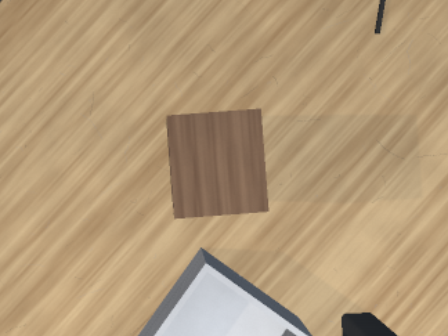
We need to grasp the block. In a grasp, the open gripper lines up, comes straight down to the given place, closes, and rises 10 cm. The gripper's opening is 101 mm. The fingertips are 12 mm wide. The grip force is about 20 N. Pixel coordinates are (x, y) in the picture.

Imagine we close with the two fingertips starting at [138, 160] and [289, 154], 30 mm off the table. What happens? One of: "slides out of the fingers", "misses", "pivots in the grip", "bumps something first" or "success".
success
